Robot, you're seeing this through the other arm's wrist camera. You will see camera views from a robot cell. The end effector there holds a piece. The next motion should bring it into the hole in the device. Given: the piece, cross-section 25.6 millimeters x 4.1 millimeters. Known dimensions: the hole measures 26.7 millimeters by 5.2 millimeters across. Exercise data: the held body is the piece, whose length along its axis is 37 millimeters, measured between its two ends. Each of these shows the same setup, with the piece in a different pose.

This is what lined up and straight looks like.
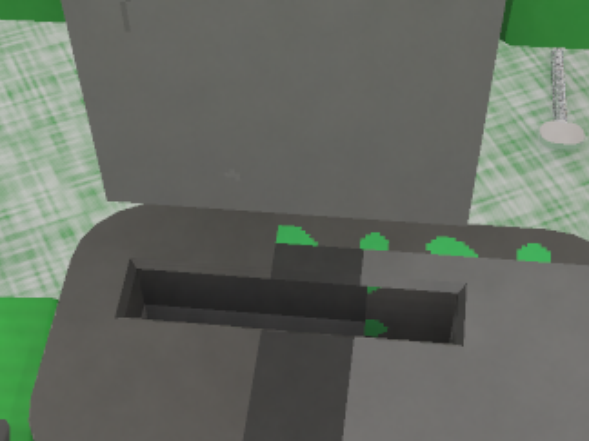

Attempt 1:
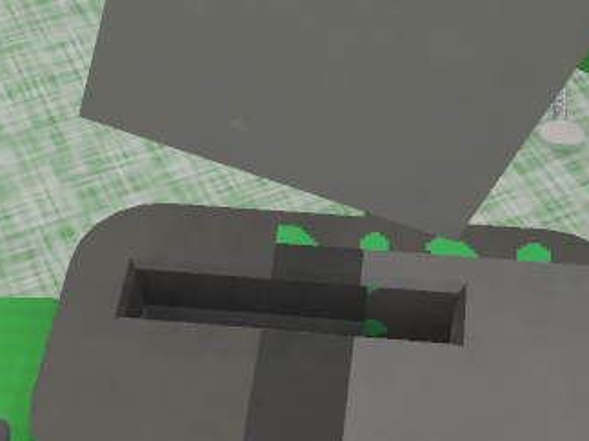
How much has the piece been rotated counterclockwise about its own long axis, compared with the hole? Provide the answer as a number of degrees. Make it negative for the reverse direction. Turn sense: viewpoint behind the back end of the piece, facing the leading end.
0
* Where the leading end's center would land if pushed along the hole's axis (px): [283, 332]
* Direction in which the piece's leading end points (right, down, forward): [-0.30, 0.49, 0.82]

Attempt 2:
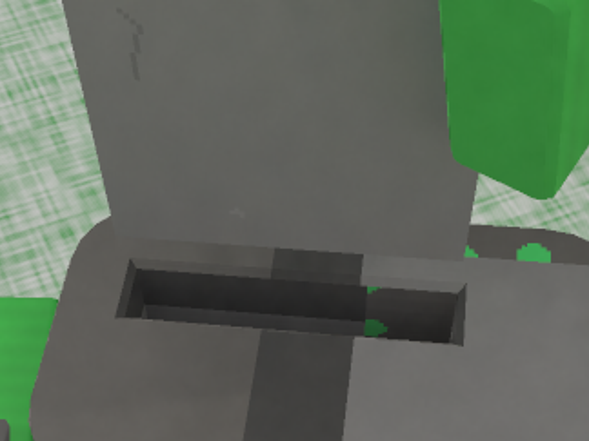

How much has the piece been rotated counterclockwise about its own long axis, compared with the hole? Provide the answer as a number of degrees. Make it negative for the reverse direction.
0
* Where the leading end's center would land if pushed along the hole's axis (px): [292, 302]
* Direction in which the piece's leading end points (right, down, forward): [0.05, 0.52, 0.86]

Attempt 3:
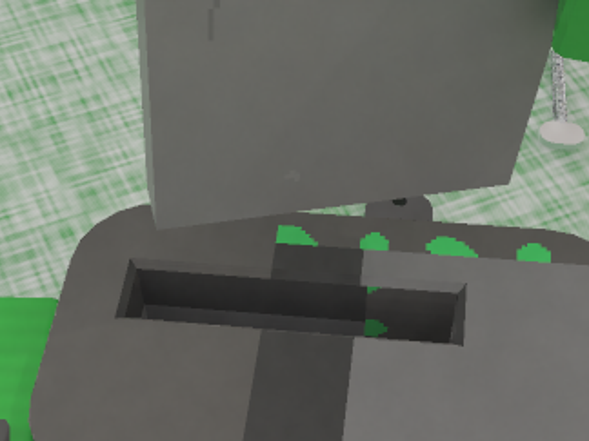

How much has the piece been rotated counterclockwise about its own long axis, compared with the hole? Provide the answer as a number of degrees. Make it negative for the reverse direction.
20
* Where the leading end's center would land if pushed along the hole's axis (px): [328, 297]
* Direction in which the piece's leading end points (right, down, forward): [-0.04, 0.55, 0.84]

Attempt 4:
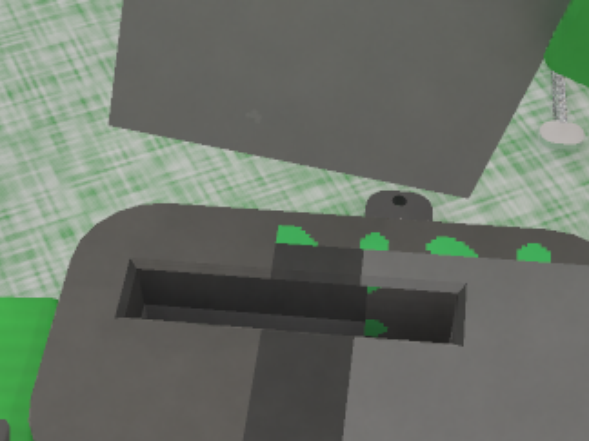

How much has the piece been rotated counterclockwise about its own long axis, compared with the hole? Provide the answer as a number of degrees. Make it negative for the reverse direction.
4
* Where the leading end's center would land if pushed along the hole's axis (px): [296, 282]
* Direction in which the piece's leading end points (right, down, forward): [-0.20, 0.49, 0.85]

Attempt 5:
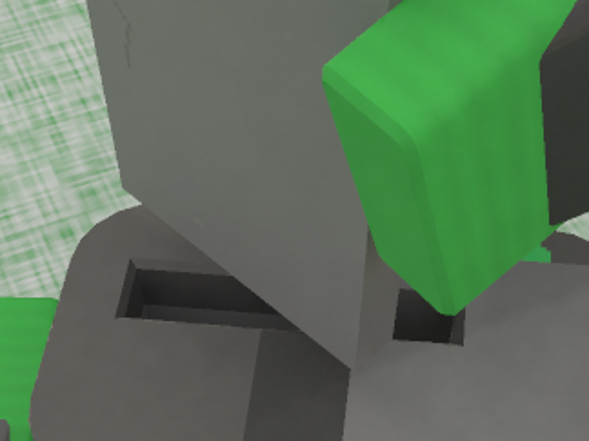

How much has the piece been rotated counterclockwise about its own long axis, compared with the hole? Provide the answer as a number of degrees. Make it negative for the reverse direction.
-37
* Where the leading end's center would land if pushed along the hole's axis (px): [253, 298]
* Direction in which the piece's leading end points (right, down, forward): [0.03, 0.49, 0.87]

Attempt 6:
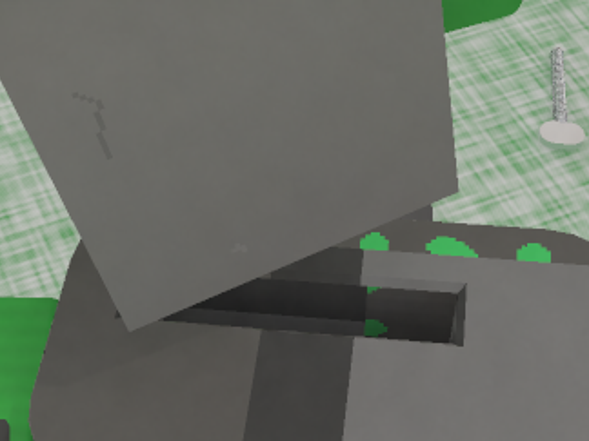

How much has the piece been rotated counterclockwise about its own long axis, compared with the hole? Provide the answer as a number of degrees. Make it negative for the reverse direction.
28
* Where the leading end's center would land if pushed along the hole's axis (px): [287, 324]
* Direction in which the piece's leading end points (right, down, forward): [0.22, 0.52, 0.82]

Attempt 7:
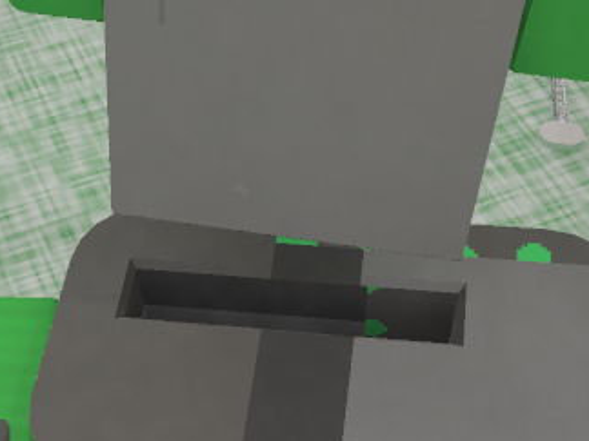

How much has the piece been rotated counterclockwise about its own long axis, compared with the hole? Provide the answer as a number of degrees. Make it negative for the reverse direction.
-1
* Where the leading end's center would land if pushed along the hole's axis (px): [290, 302]
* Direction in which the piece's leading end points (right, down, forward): [-0.06, 0.69, 0.73]
